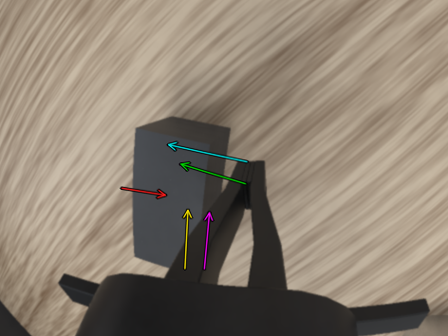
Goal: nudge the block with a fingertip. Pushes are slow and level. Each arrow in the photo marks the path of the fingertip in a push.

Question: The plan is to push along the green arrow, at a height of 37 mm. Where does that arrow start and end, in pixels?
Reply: From [245, 183] to [181, 164]

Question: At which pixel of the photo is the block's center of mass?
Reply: [181, 192]

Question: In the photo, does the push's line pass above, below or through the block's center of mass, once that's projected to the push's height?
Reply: Above it

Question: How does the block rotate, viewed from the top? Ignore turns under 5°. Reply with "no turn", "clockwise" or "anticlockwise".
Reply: anticlockwise
